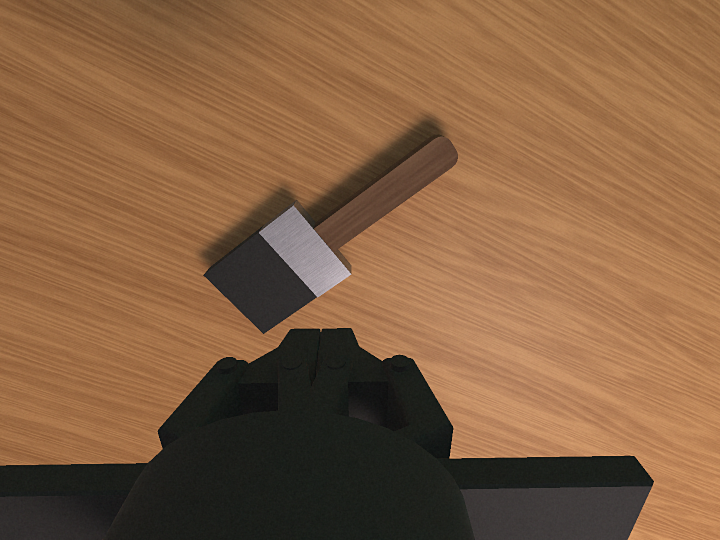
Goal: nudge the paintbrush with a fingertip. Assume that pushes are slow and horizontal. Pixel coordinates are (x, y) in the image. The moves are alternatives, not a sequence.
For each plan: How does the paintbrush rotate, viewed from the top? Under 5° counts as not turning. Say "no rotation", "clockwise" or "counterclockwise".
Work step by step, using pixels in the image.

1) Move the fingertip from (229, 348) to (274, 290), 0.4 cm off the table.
Center of mass: (314, 244)
Looking along the push, its line passes 0.2 cm left of the center of mass.
That leaves almost no lever to turn it.
Answer: no rotation

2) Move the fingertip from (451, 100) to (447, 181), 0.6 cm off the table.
Center of mass: (314, 244)
Looking along the push, its line passes 7.8 cm left of the center of mass.
Pushing on the left turns it clockwise.
Answer: clockwise

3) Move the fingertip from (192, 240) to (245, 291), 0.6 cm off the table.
Center of mass: (314, 244)
Looking along the push, its line passes 5.4 cm right of the center of mass.
Pushing on the right turns it counterclockwise.
Answer: counterclockwise

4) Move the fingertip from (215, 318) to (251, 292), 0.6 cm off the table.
Center of mass: (314, 244)
Looking along the push, its line passes 0.1 cm right of the center of mass.
That leaves almost no lever to turn it.
Answer: no rotation

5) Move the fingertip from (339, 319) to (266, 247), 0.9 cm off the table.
Center of mass: (314, 244)
Looking along the push, its line passes 2.1 cm left of the center of mass.
Pushing on the left turns it clockwise.
Answer: clockwise

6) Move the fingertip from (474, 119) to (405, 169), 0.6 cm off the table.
Center of mass: (314, 244)
Looking along the push, its line passes 0.4 cm right of the center of mass.
That leaves almost no lever to turn it.
Answer: no rotation
